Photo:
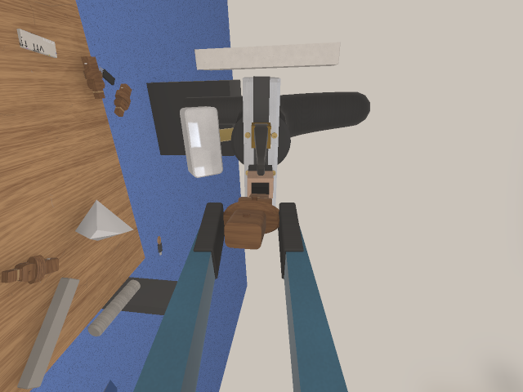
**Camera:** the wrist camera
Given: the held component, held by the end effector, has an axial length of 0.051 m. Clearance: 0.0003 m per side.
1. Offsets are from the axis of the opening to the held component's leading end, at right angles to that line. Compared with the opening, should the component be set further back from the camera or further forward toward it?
Further forward

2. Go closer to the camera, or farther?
Closer.

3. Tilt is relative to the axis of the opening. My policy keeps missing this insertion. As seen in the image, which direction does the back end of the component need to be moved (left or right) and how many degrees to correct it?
Right, 8 degrees

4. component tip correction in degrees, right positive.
-8

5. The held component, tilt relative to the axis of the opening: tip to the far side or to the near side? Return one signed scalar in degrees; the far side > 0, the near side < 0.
9

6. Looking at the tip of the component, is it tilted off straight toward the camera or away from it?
Away

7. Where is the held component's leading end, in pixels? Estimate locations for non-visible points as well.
x=259, y=199

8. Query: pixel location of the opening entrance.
x=260, y=188

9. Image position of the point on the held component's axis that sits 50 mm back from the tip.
x=243, y=234

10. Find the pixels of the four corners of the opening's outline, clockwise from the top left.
x=251, y=182, x=269, y=182, x=269, y=194, x=251, y=194

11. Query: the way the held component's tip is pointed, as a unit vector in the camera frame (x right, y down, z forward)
[0.13, -0.28, 0.95]

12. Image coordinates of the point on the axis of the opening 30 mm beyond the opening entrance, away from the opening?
x=260, y=212

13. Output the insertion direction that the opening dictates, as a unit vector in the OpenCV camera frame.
[0.00, -0.44, 0.90]

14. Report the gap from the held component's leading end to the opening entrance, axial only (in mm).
8 mm

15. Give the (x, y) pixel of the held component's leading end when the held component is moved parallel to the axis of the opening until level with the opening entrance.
x=259, y=194
